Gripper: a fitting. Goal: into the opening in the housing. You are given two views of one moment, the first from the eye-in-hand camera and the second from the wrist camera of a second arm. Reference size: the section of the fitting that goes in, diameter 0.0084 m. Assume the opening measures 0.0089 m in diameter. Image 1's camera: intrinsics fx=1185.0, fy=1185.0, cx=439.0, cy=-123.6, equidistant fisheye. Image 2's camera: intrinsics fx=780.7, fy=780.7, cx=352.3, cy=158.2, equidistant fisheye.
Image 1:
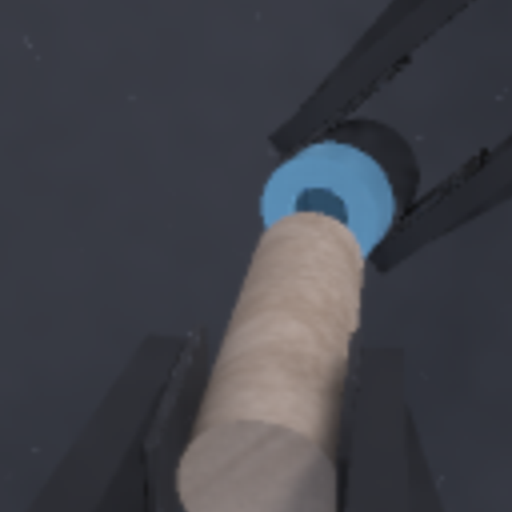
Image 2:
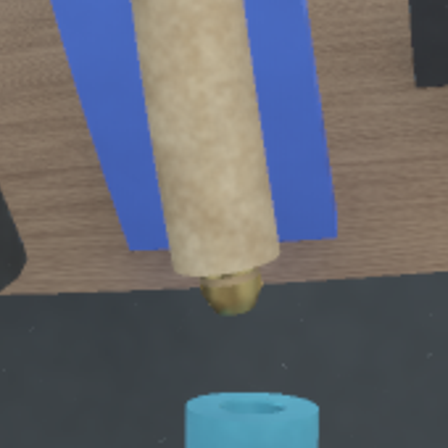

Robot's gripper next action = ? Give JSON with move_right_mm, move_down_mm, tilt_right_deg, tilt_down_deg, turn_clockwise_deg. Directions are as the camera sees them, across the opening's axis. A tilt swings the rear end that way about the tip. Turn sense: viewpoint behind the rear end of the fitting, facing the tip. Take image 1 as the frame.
{"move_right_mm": -4.4, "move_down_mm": 0.9, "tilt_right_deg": -16, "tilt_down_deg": 1, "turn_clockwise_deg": 0}
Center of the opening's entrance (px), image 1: x=319, y=215
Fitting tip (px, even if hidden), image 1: x=313, y=245
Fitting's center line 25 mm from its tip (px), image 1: x=297, y=315
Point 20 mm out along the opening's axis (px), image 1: x=269, y=261
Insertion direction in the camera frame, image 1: [0.25, -0.06, 0.97]
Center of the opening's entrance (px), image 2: x=252, y=406
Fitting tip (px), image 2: x=235, y=308
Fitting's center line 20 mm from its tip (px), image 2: x=210, y=164
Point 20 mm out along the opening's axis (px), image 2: x=255, y=268
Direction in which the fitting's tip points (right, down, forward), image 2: [0.13, 0.98, 0.14]
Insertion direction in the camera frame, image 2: [-0.03, 1.00, -0.09]
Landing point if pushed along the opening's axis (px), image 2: x=233, y=411
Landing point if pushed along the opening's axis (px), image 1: x=346, y=212
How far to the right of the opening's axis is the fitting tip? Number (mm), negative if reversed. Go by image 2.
-3
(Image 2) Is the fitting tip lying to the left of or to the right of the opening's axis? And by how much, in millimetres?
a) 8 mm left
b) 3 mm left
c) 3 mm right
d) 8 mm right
b
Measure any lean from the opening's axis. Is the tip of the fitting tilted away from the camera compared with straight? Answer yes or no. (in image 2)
yes
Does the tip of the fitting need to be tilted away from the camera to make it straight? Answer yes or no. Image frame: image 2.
no
